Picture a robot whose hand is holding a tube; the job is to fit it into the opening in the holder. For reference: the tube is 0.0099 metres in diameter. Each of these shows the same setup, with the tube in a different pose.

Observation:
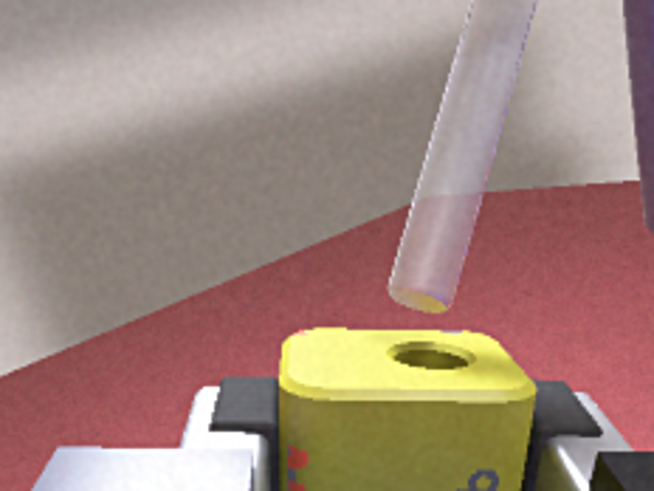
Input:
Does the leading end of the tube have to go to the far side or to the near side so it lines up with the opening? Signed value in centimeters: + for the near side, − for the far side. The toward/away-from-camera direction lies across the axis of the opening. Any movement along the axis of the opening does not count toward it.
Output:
0.43
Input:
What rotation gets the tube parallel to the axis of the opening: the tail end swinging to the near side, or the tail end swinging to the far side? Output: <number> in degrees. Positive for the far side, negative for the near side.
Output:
-30
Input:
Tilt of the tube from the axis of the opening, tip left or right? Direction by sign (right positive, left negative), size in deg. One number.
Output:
-11
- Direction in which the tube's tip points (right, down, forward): [-0.28, 0.96, -0.08]
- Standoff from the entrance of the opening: 0.67 cm

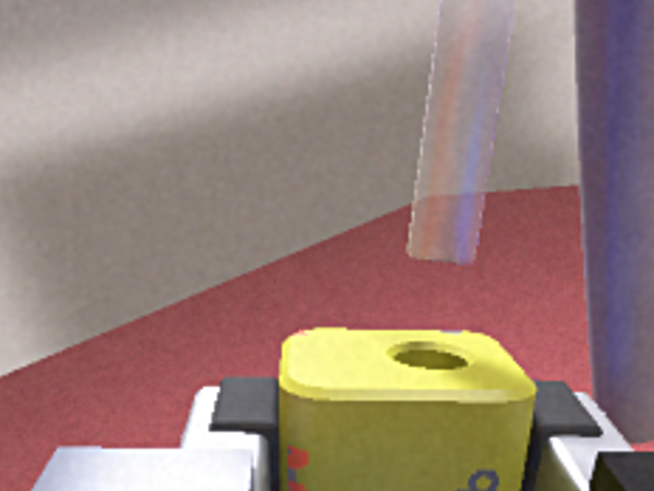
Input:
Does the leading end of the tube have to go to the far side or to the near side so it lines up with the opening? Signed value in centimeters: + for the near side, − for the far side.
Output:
0.48
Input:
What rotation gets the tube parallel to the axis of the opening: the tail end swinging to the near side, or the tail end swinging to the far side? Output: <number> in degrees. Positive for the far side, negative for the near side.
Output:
-9
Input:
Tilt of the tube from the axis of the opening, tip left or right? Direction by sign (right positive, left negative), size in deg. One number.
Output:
-3
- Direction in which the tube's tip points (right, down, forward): [-0.11, 0.96, 0.26]
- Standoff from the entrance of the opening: 1.28 cm
